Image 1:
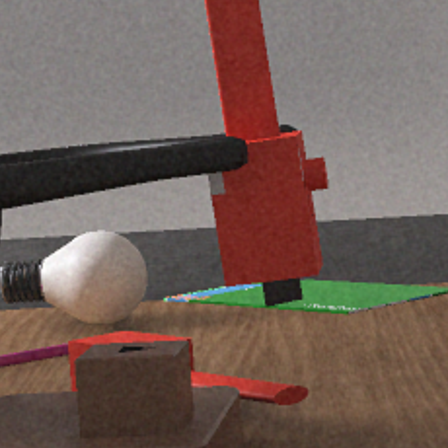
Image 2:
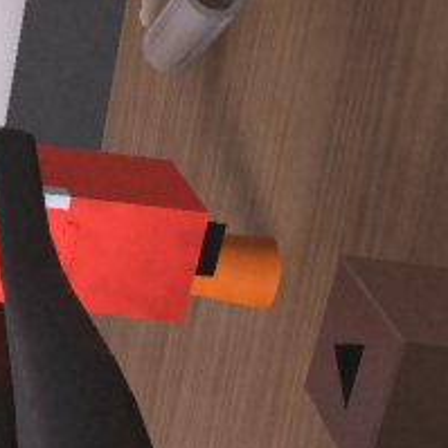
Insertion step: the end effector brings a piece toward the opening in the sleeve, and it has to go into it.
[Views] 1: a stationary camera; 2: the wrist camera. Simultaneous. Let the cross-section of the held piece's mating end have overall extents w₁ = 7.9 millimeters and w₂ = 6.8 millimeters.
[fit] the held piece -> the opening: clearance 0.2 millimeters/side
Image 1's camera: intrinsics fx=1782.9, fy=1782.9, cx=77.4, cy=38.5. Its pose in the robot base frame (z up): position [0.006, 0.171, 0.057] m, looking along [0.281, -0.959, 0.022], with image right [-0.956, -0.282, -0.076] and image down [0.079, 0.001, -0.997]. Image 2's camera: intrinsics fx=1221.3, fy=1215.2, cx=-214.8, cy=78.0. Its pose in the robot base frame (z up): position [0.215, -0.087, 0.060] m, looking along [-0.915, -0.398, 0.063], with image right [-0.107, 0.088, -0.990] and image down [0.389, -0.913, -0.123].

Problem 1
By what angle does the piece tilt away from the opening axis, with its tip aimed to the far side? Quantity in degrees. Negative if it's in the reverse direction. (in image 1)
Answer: 1

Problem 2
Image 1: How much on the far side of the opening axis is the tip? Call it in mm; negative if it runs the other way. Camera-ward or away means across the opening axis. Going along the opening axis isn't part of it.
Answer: -3.9

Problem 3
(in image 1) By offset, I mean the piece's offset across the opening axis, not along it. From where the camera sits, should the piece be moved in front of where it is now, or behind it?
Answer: behind

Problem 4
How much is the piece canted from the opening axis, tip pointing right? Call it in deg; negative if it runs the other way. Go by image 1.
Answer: 5

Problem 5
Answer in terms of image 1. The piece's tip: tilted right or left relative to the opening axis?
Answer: Right
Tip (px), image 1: (279, 302)
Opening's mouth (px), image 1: (132, 349)
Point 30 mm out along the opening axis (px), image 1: (120, 194)
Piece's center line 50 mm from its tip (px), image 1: (238, 43)
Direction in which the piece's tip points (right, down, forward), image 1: [0.15, 0.99, -0.02]
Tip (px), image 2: (215, 243)
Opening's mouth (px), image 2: (347, 366)
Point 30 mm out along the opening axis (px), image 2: (72, 329)
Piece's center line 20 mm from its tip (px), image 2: (66, 225)
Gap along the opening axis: 7.6 mm
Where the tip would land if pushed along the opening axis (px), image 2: (273, 250)
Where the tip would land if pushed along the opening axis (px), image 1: (282, 342)

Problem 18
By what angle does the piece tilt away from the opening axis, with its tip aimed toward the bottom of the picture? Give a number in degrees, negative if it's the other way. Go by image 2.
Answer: -1
